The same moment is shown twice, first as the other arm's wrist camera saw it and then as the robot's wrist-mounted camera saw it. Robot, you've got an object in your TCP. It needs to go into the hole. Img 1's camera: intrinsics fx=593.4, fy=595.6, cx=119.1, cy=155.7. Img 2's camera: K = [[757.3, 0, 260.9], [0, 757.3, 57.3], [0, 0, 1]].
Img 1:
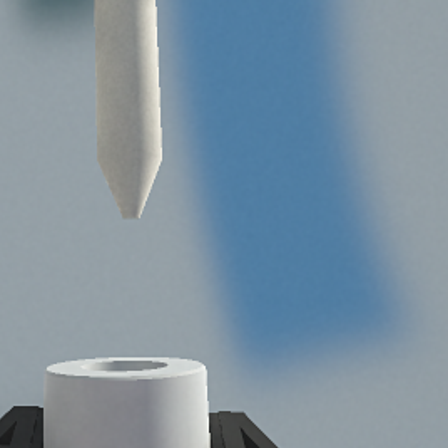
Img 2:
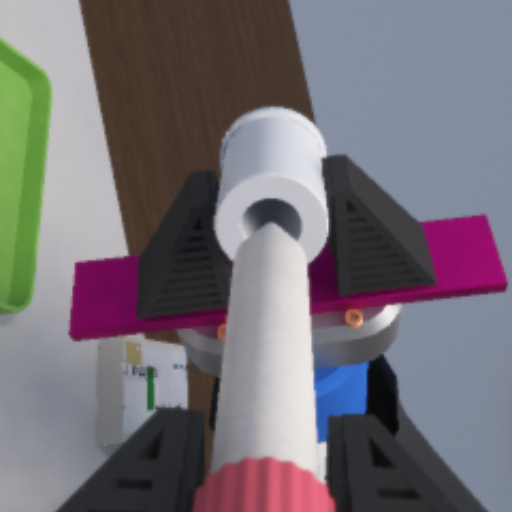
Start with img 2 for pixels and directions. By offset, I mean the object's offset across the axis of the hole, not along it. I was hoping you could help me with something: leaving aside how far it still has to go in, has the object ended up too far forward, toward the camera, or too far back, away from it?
forward
